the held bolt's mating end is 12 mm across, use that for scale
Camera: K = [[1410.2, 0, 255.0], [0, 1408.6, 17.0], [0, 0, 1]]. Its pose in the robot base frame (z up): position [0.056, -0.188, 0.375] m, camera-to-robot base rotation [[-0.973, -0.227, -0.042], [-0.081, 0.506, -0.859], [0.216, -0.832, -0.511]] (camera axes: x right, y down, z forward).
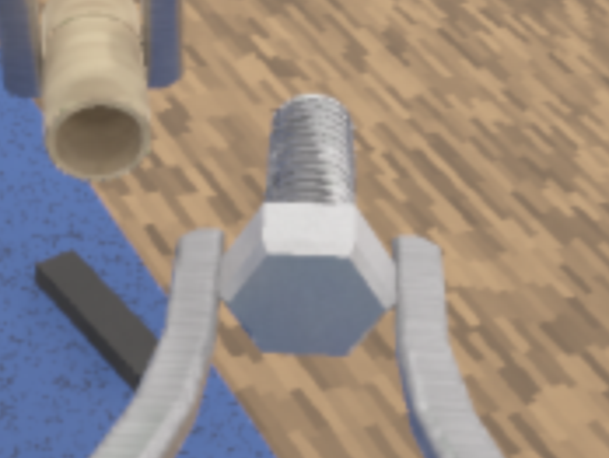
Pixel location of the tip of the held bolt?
(312, 126)
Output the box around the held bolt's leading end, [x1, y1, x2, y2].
[271, 93, 353, 158]
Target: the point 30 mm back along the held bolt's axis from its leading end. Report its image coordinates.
(307, 273)
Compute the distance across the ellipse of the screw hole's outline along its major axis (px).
88 px
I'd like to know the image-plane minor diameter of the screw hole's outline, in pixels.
69 px
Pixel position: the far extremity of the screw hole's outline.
(106, 174)
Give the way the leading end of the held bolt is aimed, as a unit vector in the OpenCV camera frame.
[0.05, -0.54, 0.84]
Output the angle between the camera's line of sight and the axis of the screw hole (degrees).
37.4 degrees
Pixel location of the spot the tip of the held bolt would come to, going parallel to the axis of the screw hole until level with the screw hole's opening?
(310, 121)
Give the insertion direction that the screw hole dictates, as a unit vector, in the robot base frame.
[0.22, -0.98, -0.01]
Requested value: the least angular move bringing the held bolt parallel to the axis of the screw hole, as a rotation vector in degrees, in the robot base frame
[2, 0, 11]
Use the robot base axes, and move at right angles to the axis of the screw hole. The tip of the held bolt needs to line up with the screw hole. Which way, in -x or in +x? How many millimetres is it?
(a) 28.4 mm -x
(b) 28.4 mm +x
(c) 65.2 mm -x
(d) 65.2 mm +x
b
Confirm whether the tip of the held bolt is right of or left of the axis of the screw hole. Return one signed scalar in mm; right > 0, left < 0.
29.7
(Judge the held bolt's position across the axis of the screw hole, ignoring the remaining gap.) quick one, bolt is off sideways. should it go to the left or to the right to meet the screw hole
to the left
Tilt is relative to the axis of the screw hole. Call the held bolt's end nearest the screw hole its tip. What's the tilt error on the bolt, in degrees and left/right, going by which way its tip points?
10.7° right
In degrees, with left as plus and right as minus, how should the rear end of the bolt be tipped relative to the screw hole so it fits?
-10.7°
